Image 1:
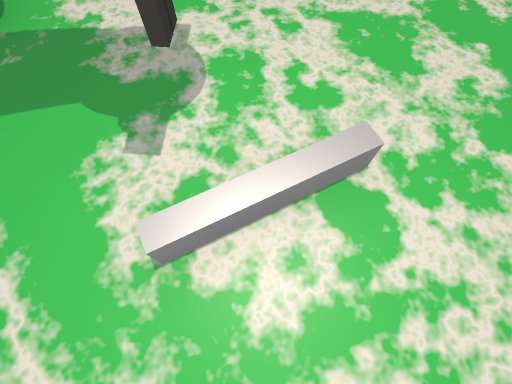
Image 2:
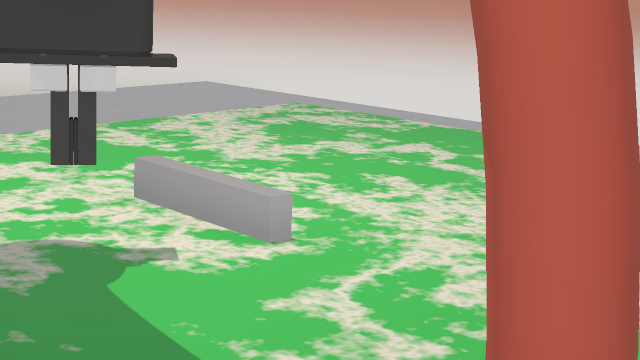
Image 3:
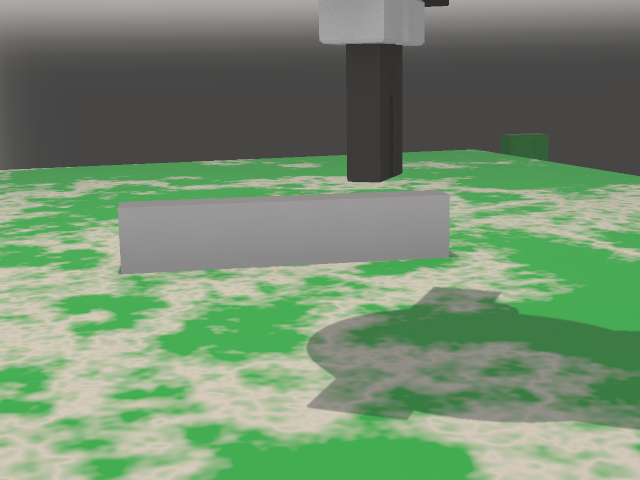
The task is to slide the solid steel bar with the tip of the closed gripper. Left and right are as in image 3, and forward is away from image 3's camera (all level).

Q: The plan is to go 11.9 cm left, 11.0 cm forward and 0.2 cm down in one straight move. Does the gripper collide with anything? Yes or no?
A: No
